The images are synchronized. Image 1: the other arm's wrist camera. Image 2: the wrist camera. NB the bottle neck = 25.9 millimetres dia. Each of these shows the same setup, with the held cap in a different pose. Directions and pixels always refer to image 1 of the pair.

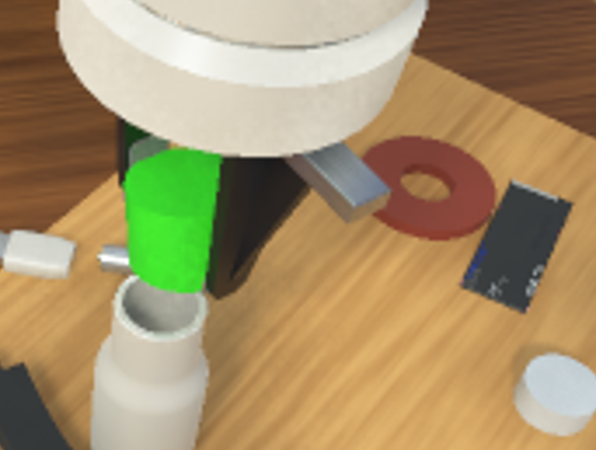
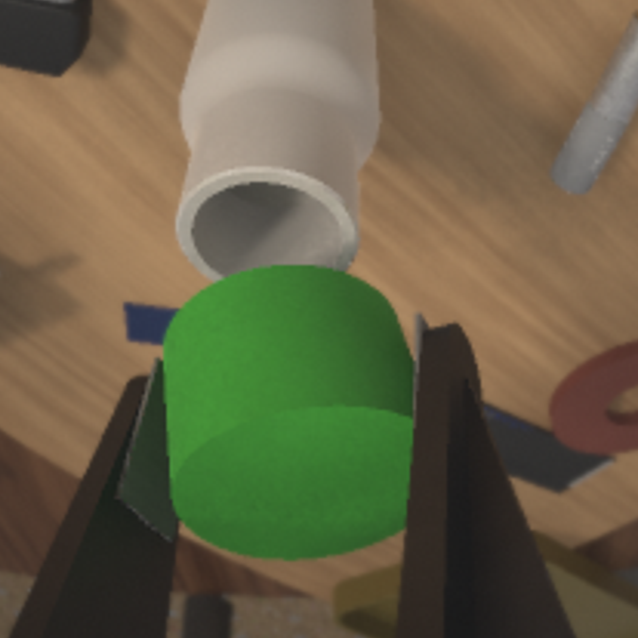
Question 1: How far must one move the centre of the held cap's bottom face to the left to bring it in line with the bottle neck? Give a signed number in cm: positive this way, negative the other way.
0.51
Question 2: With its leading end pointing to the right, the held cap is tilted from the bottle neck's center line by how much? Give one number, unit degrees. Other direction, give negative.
7
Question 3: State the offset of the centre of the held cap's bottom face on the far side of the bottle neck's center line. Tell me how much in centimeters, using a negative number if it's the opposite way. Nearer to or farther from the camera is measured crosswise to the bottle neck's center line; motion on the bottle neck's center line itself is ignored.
0.46
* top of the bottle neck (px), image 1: (160, 303)
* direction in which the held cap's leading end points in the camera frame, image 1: [0.06, 0.76, 0.65]
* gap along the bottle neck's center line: 1.54 cm

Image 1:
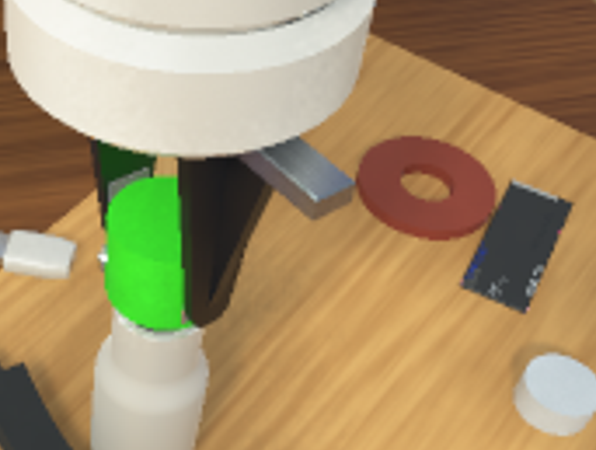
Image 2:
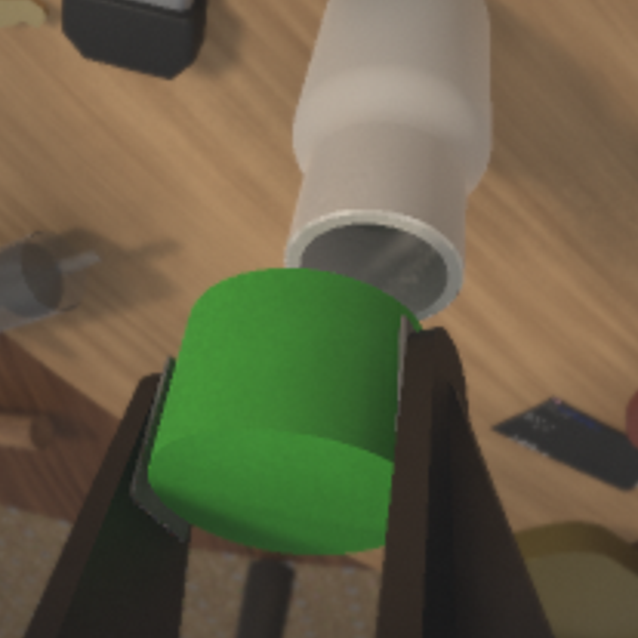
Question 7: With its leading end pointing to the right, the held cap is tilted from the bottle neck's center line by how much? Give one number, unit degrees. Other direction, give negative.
2
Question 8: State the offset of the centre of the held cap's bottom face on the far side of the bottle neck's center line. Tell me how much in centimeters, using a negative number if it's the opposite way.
-0.73
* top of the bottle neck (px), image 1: (160, 303)
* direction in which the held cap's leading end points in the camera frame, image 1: [-0.02, 0.68, 0.74]
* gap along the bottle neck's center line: 1.57 cm

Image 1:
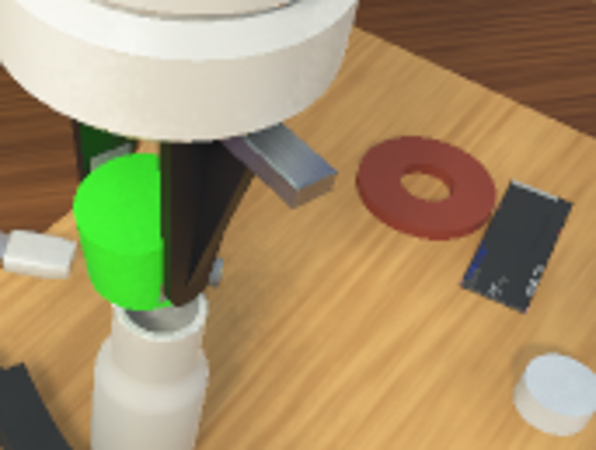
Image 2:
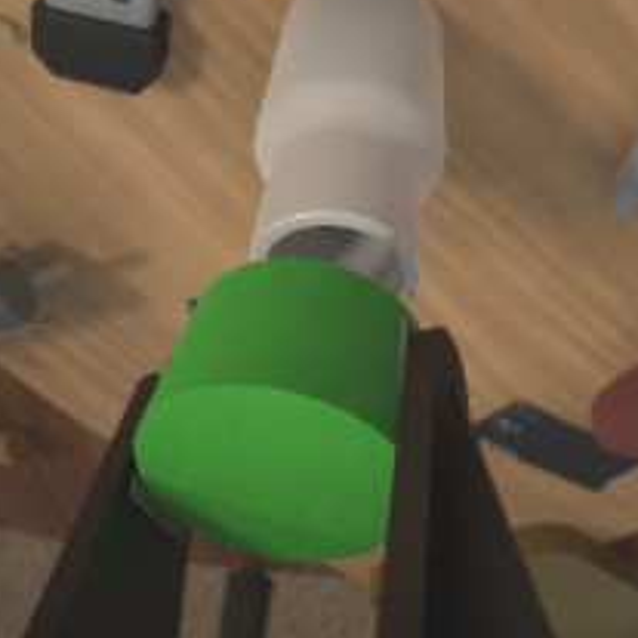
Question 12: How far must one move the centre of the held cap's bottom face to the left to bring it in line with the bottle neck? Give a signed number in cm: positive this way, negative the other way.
-0.51
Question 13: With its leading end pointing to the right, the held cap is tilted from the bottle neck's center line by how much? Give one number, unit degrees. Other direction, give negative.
9
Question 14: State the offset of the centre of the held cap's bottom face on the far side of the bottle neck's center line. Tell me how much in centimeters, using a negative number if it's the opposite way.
-0.34
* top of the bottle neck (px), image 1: (160, 303)
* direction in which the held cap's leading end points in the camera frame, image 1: [0.13, 0.56, 0.82]
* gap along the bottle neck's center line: 1.99 cm
